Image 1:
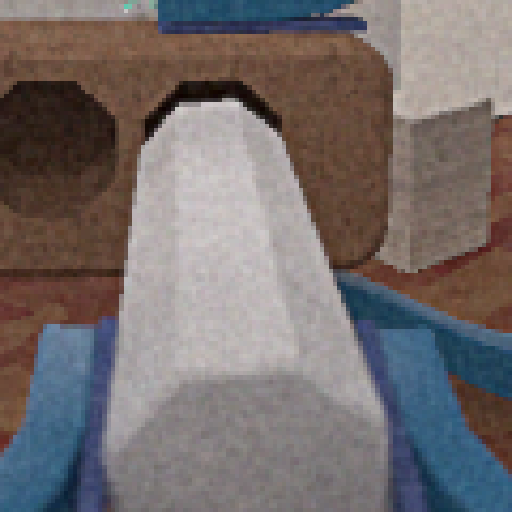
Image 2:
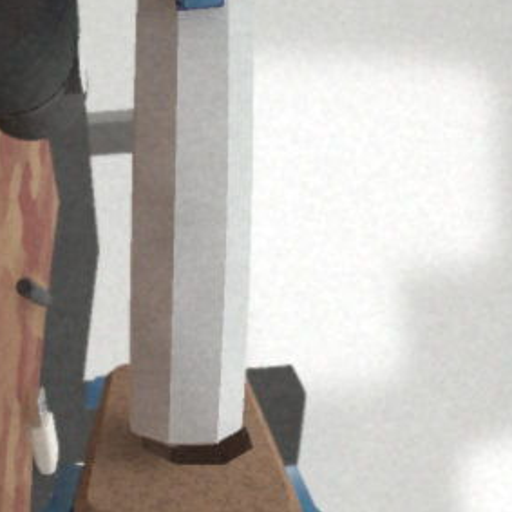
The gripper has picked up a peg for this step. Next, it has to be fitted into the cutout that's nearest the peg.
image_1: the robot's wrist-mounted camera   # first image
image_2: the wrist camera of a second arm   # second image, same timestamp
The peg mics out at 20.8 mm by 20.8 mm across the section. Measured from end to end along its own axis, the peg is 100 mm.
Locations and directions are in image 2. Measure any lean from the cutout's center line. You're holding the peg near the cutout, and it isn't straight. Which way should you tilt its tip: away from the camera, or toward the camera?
away
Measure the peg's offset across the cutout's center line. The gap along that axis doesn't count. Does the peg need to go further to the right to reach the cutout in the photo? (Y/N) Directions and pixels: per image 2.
Y
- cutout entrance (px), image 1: [212, 148]
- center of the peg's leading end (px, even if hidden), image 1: [213, 169]
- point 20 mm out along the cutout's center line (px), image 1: [228, 181]
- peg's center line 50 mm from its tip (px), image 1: [225, 277]
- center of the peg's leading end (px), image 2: [183, 425]
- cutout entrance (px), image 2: [196, 437]
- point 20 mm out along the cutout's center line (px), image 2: [201, 340]
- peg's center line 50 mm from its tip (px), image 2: [191, 159]
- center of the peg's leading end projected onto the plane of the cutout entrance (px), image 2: [183, 437]
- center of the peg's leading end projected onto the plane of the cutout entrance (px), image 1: [211, 165]
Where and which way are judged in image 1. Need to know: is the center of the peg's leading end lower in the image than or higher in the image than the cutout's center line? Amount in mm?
lower, 3 mm
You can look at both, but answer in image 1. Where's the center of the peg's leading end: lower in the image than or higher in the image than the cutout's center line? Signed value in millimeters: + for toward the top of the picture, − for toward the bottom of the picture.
-3
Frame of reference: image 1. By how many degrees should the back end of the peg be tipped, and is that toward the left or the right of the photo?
4.7°, toward the right.
